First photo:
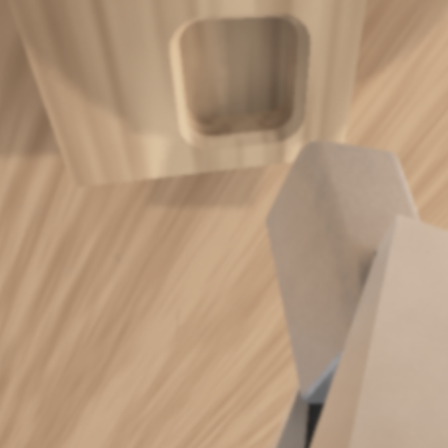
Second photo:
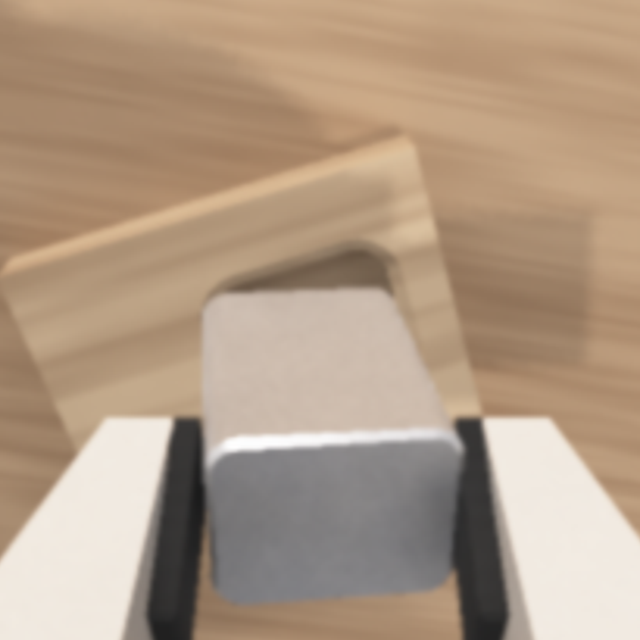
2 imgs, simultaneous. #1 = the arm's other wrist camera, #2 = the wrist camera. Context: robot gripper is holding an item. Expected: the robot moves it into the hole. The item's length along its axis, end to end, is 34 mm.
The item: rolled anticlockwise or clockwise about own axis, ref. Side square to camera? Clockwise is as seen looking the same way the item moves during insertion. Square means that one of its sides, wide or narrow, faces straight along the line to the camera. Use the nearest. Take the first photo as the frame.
clockwise
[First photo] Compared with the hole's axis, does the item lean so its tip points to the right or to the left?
right
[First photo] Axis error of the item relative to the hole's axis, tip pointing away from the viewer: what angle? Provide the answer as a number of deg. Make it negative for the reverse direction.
-2
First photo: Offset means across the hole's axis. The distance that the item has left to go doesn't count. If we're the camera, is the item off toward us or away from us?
away from us
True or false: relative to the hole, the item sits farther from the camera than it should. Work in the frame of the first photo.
True
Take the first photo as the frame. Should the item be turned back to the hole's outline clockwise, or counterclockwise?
counterclockwise
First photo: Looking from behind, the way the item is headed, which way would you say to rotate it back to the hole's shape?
Counterclockwise.
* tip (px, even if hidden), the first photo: x=329, y=189
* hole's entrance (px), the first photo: x=243, y=87
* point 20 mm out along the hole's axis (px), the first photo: x=267, y=163
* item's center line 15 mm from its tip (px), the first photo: x=349, y=263
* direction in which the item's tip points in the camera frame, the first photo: [-0.25, -0.85, 0.47]
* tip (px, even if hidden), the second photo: x=300, y=358
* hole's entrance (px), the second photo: x=313, y=337
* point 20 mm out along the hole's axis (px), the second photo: x=320, y=394
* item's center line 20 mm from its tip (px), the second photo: x=318, y=444
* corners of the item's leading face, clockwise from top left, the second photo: x=206, y=297, x=391, y=290, x=386, y=415, x=213, y=424
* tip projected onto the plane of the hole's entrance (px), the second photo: x=294, y=283
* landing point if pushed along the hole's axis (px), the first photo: x=288, y=82
